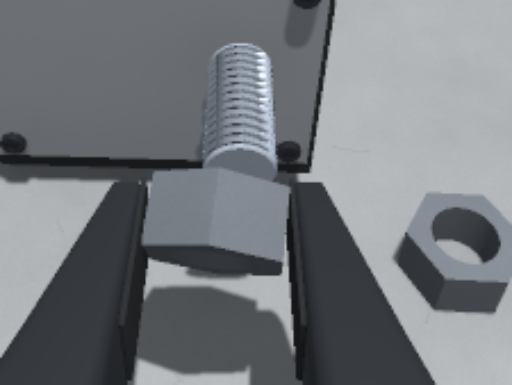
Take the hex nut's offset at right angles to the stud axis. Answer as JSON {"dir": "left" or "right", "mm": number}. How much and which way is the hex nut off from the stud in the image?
{"dir": "left", "mm": 3.3}
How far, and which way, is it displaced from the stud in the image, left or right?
3.3 mm left
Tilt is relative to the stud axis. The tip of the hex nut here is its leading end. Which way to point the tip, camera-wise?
Away from the camera.
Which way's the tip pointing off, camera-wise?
Toward the camera.
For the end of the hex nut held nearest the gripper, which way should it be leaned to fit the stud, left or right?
right
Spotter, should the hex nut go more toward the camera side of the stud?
No
